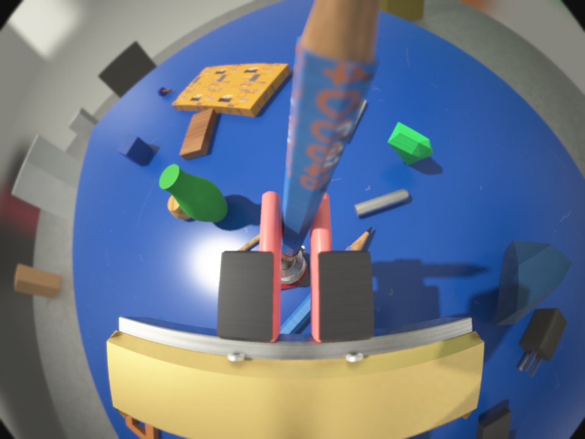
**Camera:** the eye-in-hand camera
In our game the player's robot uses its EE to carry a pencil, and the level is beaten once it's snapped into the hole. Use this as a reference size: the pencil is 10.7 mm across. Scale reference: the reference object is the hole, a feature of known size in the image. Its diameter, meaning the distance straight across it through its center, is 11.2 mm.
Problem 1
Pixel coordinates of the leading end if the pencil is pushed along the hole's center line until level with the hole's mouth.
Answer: (288, 254)
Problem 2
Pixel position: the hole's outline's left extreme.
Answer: (275, 259)
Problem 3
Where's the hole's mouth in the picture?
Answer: (284, 259)
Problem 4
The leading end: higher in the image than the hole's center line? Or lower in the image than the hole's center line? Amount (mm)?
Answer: 3.0 mm higher
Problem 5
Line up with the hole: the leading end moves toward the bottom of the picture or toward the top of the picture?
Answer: down
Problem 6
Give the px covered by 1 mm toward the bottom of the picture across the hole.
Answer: 1.7
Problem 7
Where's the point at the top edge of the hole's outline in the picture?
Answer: (284, 250)
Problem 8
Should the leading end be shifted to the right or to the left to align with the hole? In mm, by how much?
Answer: 2.4 mm left
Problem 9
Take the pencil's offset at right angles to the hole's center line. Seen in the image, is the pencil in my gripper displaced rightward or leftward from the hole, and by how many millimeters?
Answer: Rightward, 2.4 mm
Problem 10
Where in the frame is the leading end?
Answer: (288, 252)
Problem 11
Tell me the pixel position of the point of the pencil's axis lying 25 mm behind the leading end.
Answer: (291, 240)
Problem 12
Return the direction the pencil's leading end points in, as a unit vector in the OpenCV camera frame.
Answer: [-0.07, 0.34, 0.94]
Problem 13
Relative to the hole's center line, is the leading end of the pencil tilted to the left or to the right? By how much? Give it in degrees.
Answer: 5° left
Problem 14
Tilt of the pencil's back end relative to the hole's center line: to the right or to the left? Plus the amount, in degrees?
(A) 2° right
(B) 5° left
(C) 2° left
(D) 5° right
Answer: D
